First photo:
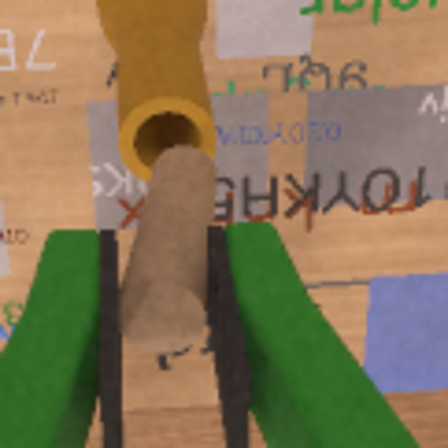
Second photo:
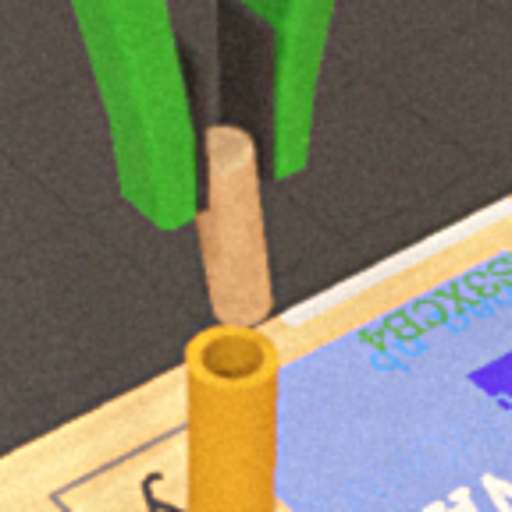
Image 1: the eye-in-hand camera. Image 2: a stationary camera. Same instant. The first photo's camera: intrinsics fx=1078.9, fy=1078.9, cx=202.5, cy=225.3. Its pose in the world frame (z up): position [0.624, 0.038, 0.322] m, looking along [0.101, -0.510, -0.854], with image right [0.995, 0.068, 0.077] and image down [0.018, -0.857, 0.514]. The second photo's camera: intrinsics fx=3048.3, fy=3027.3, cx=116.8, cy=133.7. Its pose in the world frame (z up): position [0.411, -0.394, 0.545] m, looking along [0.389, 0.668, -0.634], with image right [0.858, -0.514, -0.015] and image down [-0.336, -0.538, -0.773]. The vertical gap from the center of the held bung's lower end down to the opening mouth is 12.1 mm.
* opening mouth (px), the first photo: [167, 142]
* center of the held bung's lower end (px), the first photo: [184, 174]
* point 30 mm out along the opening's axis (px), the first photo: [177, 231]
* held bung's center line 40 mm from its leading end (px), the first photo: [160, 315]
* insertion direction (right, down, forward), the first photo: [-0.08, -0.51, 0.85]
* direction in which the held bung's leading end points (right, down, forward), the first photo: [0.07, -0.52, 0.85]
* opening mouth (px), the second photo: [232, 357]
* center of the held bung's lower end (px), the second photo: [242, 304]
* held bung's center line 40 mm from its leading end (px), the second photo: [218, 152]
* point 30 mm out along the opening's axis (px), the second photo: [234, 237]
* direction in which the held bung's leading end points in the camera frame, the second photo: [0.13, 0.71, 0.69]
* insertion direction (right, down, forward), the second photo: [0.02, 0.77, 0.63]
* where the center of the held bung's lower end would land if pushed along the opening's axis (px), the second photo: [241, 352]
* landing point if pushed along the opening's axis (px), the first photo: [180, 142]

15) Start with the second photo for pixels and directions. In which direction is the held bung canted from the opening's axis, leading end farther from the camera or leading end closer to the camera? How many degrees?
farther, 5.0°

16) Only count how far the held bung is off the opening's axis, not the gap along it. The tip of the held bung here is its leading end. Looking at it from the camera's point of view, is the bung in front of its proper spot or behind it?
behind

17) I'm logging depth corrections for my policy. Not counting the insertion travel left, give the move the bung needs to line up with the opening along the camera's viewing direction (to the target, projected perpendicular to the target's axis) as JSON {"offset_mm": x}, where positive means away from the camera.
{"offset_mm": -1.4}

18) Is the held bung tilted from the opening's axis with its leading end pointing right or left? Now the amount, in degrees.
right, 6.6°

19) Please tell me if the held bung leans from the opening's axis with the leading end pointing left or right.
right

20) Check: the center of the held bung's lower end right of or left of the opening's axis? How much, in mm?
right, 1.7 mm
